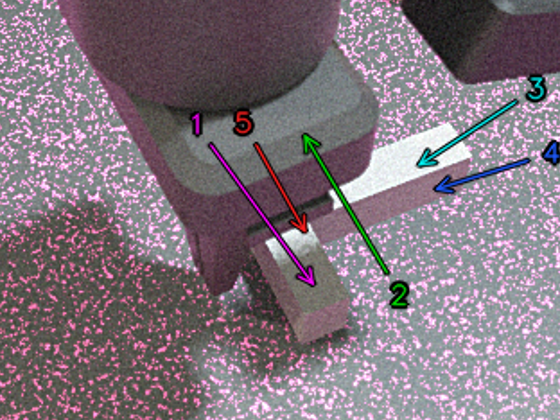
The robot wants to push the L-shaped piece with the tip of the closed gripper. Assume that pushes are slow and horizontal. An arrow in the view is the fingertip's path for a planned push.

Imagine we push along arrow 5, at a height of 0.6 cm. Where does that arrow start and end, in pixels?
From [255, 144] to [304, 230]

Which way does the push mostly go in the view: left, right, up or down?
down

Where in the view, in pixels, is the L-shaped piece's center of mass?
[342, 218]

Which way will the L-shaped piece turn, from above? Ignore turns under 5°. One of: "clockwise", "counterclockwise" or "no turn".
counterclockwise
